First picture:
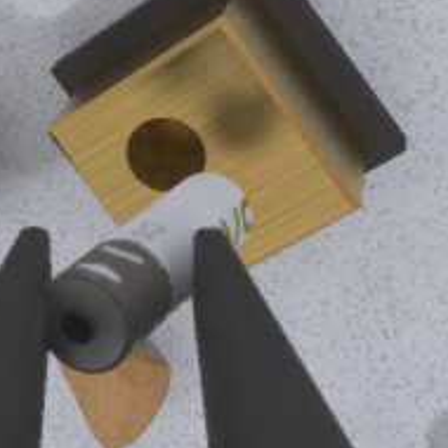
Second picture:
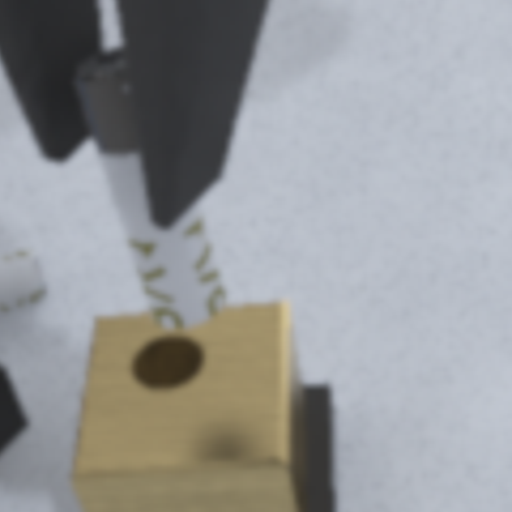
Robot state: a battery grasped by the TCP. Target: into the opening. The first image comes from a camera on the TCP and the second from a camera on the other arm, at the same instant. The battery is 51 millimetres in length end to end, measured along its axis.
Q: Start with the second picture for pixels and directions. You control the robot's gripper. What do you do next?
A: Swing the battery's tail end 4° right and 13° toward the camera, pivoting on its tip. Shift the battery 6.8 mm left and 9.5 mm away from the camera. Then slide it straight in.
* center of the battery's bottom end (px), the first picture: (211, 212)
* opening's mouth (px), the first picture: (165, 155)
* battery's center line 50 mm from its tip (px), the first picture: (81, 324)
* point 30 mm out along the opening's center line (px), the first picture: (134, 222)
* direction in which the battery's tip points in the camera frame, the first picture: [0.50, -0.19, 0.84]
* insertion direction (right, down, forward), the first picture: [0.30, -0.30, 0.90]
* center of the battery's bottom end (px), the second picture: (190, 307)
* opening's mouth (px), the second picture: (167, 362)
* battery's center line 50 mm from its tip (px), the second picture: (113, 59)
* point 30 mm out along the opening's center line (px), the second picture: (138, 252)
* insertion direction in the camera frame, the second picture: [0.03, 0.62, 0.78]
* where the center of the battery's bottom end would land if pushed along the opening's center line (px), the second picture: (209, 386)
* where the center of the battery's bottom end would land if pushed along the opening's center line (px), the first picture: (227, 163)
